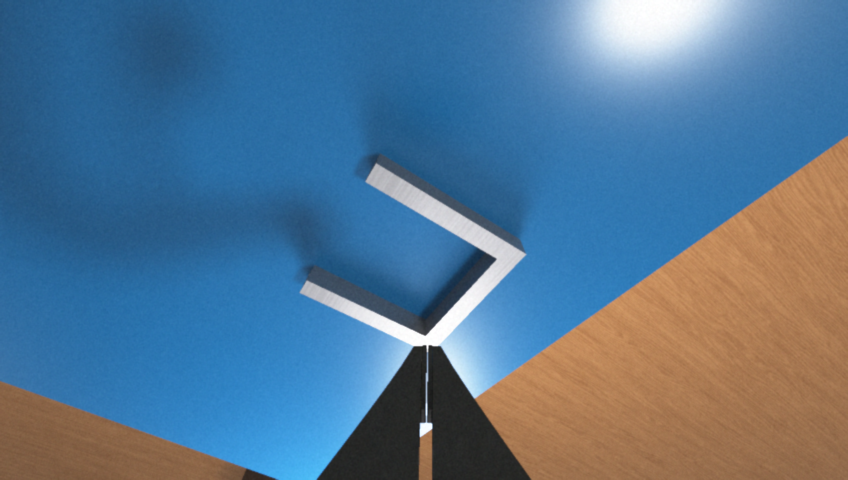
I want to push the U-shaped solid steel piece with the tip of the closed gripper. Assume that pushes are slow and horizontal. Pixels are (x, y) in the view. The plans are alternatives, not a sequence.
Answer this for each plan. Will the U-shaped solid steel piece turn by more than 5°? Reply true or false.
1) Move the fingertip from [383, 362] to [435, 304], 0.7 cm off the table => true
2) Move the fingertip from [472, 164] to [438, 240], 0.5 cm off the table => false
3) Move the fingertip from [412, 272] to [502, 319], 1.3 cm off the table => false
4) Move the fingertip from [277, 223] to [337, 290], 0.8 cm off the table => true
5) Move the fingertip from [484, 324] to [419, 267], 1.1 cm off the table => false
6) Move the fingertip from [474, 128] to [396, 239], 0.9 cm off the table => true
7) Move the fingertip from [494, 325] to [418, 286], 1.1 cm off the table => true
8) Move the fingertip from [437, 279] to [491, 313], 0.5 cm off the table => false
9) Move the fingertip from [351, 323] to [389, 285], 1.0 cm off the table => true
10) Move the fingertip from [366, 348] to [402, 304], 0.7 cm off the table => false
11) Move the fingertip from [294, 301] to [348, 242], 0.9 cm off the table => true
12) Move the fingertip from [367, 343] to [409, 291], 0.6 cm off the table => false
